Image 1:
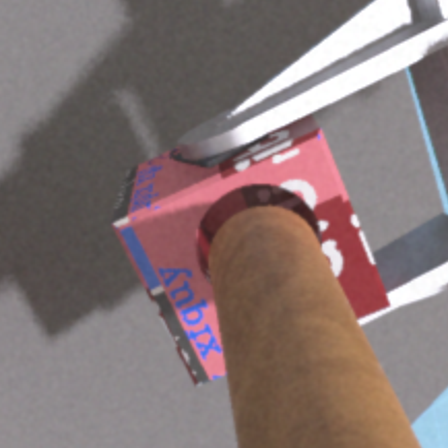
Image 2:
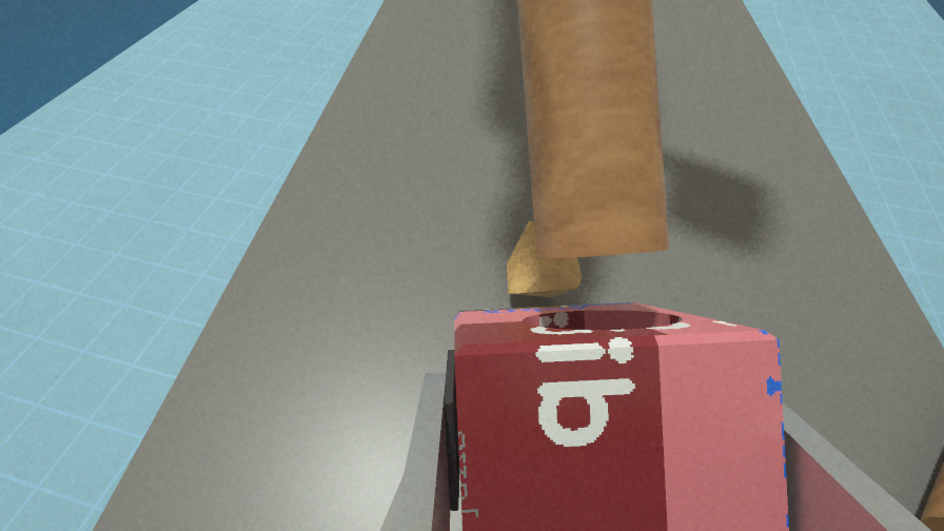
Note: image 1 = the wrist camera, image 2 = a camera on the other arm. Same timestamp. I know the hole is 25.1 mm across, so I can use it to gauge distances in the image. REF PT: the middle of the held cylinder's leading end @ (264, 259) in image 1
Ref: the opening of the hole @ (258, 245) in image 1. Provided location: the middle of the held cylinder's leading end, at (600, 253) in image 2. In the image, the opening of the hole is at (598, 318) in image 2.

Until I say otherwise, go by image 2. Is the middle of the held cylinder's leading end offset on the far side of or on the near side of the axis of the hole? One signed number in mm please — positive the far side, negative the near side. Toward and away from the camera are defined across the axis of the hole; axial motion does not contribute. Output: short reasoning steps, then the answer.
Image 2: tip at (600, 253), hole at (598, 318)
Image 1: tip at (264, 259), hole at (258, 245)
Let g be the gap along the axis, d the offset away from image 2's camera, and s the offset to the right in image 2
s ≈ 0.8 mm
In image 2 it looks 10.5 mm out along the axis: 0.99 g + 0.13 d = 10.5
In image 1 it looks 0.4 mm across the axis (right is positive): -0.99 d + 0.11 s = 0.4
Solving: g = 10.6 mm, d = -0.3 mm
So: -0.3

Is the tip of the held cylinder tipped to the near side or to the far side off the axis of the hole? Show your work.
Tip at (600, 253)
30 mm back along its center line: (587, 70)
If it were straight, that would be at (591, 72)
The difference has a component of 2.6 px to the near side
At about 2.39 px/mm, that's 2.6 / 2.39 = 1.1 mm
Its rear end leans asin(1.1 / 30) = 2° that way, so its tip points to the far side
So: Far side

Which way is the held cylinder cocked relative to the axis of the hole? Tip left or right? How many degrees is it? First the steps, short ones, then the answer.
Tip at (600, 253)
30 mm back along its center line: (587, 70)
If it were straight, that would be at (591, 72)
The difference has a component of 4.5 px left
At about 6.38 px/mm, that's 4.5 / 6.38 = 0.7 mm
Its rear end leans asin(0.7 / 30) = 1° that way, so its tip points right
So: Right, 1°

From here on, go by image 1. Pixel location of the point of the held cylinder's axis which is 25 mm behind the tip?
(281, 314)

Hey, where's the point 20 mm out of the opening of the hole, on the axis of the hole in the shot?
(266, 281)

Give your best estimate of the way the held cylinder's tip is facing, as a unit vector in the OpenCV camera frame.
[-0.03, -0.43, 0.90]

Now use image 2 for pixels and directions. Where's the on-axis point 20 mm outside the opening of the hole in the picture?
(592, 197)

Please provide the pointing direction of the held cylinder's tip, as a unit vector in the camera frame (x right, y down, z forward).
[0.08, 1.00, 0.02]

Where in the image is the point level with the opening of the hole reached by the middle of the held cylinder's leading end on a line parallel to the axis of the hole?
(603, 318)

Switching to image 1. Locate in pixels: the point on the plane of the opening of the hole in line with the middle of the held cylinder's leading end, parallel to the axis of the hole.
(260, 241)
